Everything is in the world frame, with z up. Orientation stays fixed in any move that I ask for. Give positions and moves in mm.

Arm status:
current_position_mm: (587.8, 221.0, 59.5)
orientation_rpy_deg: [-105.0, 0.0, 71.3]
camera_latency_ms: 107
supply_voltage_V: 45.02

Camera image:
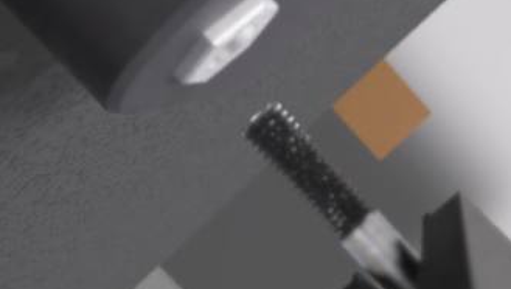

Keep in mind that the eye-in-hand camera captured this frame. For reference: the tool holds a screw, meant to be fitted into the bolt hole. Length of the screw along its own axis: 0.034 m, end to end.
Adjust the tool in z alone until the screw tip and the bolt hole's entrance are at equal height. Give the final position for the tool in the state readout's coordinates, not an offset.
(587.8, 221.0, 51.6)
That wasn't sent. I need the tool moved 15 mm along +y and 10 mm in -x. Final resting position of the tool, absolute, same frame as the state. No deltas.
(577.8, 236.0, 59.5)
